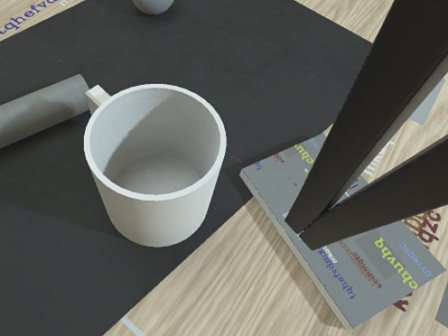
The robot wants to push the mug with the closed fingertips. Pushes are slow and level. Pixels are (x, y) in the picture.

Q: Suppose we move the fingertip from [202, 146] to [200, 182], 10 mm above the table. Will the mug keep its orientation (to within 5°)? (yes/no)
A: no
